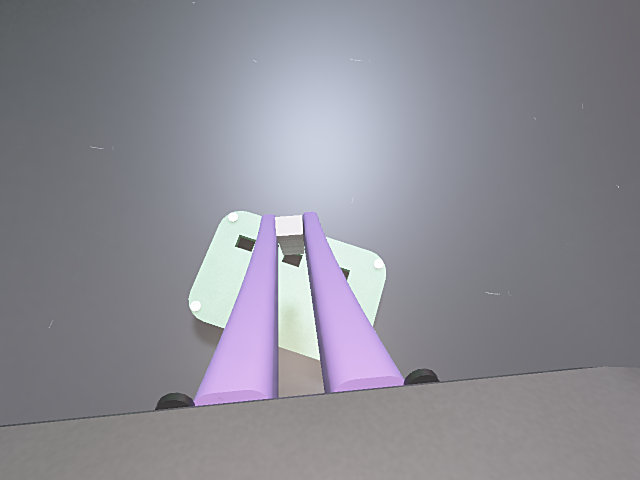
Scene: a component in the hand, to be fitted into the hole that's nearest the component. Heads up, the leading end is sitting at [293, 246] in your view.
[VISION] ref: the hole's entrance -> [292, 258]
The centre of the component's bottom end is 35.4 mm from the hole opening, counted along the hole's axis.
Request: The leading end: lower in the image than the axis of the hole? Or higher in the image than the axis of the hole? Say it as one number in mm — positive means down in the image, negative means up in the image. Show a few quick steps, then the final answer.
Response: Leading end at [293, 246], hole at [292, 258]
Gap along the axis ≈ 35.4 mm
Pushed straight in, it lands at [294, 266]
Its miss has a component of 7.9 px down in the image
Scale that way ≈ 1.91 px/mm
Offset = 7.9 / 1.91 = 4.1 mm
So: +4.1

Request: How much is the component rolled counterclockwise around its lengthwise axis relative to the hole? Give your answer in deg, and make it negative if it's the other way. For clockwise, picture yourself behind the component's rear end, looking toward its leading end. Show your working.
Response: Across its leading end, its midline runs from [282, 247] to [304, 245]
Matched to the hole, that would run from [283, 243] to [303, 250]
So it's rolled about 23° counterclockwise
So: +23

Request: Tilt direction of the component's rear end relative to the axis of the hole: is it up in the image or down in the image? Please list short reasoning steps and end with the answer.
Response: Leading end at [293, 246]
30 mm back along its center line: [289, 227]
If it were straight, that would be at [292, 222]
The difference has a component of 5.3 px down in the image
At about 2.78 px/mm, that's 5.3 / 2.78 = 1.9 mm
Its rear end leans asin(1.9 / 30) = 4° that way, so its leading end points up in the image
So: down

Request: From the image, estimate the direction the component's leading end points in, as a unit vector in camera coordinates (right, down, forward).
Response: [-0.03, 0.24, 0.97]

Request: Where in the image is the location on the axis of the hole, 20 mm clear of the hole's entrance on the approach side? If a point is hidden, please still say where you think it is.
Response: [291, 247]

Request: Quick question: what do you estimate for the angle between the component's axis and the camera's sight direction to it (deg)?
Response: 13 deg

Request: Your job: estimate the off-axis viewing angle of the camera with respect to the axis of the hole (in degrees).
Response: 15 deg

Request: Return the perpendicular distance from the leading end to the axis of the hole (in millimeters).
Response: 4.3 mm
